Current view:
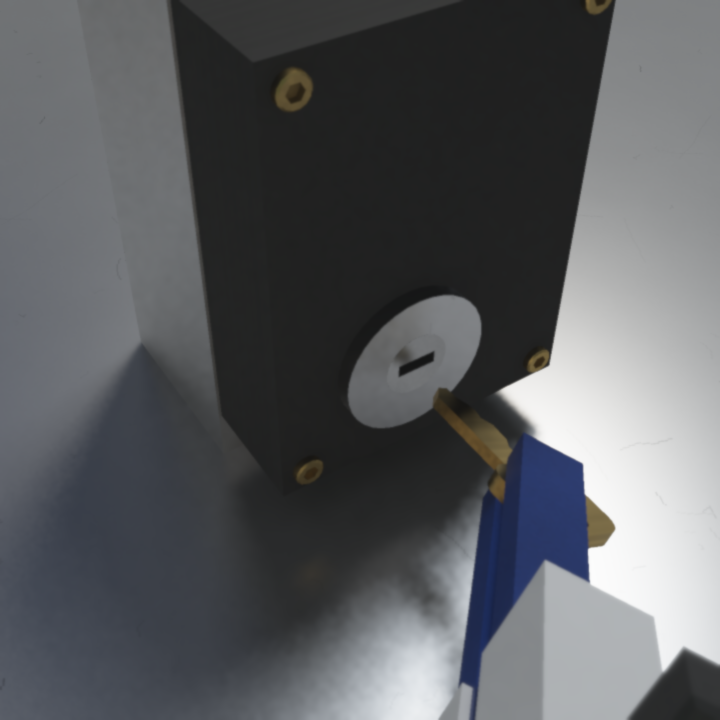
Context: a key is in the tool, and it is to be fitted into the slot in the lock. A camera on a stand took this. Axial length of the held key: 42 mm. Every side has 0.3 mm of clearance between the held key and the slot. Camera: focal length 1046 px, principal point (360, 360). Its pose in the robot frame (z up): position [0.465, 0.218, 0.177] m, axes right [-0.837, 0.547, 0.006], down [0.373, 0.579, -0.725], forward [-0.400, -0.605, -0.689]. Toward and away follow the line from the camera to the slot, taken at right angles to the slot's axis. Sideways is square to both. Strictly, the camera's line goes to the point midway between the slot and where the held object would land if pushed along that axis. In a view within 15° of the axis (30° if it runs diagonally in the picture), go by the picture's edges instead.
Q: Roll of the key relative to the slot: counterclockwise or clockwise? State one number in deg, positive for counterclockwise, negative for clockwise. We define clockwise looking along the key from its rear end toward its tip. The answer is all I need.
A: -30
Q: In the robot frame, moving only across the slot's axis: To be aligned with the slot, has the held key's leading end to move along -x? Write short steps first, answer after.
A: Move right ≈ 0.7 mm, along [-0.84, 0.00, 0.54]
Move farther from the camera ≈ -4.4 mm, along [-0.54, 0.00, -0.84]
x: 0.7 × -0.84 + -4.4 × -0.54 = 1.8 mm
So: no
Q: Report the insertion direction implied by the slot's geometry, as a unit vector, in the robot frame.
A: [0.00, -1.00, 0.00]
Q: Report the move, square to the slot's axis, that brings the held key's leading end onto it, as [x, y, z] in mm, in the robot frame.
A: [1.8, 0.0, 4.1]
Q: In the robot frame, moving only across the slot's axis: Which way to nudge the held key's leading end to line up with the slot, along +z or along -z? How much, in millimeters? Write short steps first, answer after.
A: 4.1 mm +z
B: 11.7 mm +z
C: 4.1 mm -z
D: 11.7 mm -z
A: Move right ≈ 0.7 mm, along [-0.84, 0.00, 0.54]
Move farther from the camera ≈ -4.4 mm, along [-0.54, 0.00, -0.84]
z: 0.7 × 0.54 + -4.4 × -0.84 = 4.1 mm
So: A
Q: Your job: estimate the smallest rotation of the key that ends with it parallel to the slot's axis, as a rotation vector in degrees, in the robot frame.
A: [0, 0, 0]
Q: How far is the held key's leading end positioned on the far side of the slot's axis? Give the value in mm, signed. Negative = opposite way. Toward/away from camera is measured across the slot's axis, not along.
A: +4.4
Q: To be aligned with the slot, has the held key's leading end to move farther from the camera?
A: no
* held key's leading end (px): (439, 392)
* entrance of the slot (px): (416, 363)
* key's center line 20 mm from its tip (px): (505, 458)
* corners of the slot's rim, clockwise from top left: (398, 366), (434, 350), (433, 361), (398, 377)
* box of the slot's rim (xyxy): [398, 350, 434, 377]
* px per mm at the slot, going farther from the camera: 3.0
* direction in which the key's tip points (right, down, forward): [-0.55, -0.58, 0.60]
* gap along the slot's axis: 5.6 mm
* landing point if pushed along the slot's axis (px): (422, 375)
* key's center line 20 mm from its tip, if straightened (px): (505, 458)
